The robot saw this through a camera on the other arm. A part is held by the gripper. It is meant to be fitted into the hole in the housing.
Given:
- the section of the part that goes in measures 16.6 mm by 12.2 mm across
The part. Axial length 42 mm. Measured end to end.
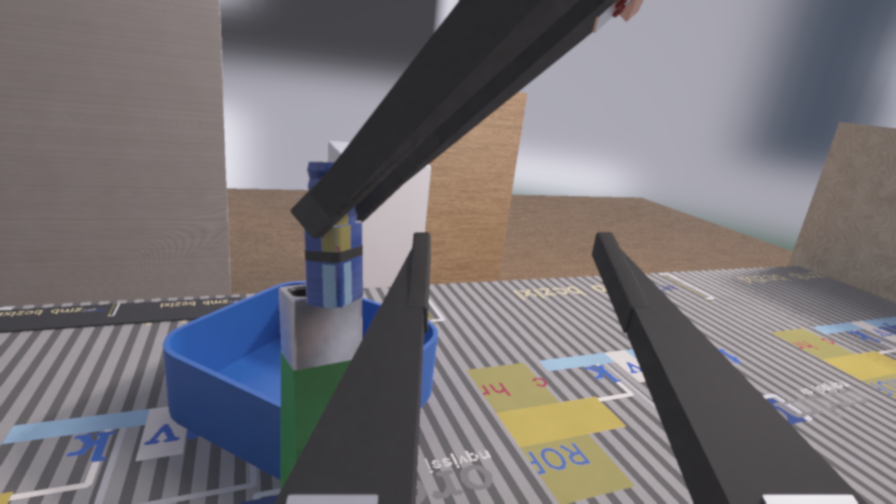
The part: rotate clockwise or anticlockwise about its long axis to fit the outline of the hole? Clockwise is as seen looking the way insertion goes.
Clockwise

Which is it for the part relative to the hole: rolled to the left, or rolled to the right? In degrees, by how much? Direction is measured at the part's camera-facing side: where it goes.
Right, 41°

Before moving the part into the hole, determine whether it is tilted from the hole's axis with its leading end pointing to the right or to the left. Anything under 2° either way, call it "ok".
ok

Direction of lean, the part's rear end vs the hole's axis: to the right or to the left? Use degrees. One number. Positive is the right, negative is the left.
0

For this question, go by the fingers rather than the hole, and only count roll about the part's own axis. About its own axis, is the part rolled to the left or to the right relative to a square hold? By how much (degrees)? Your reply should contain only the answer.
Left, 6°

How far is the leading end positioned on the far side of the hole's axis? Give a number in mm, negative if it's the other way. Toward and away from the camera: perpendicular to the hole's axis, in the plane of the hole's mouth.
-15.6

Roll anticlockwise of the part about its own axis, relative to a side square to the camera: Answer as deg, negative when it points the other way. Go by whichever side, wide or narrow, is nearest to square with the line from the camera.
-32

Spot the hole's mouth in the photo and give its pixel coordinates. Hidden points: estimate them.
[319, 289]

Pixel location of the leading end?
[336, 300]

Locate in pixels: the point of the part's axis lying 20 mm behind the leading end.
[334, 236]

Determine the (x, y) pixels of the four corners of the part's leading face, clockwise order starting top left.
[304, 305], [333, 292], [364, 296], [338, 309]

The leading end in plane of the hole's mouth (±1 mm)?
Yes

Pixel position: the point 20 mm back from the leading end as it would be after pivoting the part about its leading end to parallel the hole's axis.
[334, 236]

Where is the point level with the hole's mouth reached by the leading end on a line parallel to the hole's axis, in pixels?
[336, 300]

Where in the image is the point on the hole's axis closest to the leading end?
[319, 288]

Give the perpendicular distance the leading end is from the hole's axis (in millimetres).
16.4 mm
